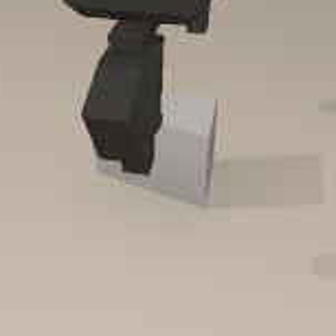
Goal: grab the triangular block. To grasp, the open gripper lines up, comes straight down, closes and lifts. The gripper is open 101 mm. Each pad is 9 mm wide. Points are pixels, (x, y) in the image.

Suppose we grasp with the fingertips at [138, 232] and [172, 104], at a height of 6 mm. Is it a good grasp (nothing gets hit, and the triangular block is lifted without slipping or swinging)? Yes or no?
Yes
